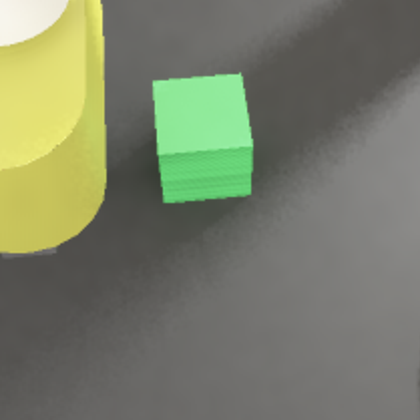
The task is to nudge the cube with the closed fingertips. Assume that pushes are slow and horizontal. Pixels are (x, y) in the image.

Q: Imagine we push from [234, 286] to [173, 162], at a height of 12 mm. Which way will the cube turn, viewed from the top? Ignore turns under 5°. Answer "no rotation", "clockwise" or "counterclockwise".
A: clockwise
